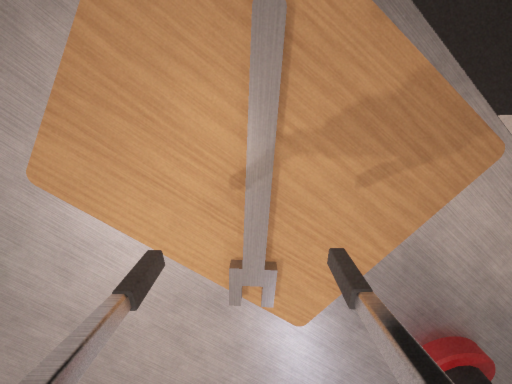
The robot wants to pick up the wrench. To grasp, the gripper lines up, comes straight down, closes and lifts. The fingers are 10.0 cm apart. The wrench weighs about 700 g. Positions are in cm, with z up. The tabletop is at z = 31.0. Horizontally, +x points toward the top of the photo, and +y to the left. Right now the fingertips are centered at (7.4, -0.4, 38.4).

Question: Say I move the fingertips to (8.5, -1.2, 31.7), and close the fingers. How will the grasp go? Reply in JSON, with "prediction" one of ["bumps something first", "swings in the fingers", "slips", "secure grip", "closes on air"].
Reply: {"prediction": "secure grip"}

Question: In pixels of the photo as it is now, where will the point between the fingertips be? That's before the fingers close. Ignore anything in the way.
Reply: (258, 199)

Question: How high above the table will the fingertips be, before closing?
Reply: 0.7 cm

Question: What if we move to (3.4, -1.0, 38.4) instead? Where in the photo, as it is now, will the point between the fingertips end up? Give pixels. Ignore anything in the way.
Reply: (254, 305)

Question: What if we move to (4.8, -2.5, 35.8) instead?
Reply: (274, 262)

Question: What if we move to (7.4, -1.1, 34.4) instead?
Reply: (256, 224)

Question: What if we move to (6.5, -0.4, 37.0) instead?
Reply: (246, 254)

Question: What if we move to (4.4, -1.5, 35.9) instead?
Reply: (261, 268)

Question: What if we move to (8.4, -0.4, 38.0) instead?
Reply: (245, 239)

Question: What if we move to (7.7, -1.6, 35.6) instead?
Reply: (263, 229)
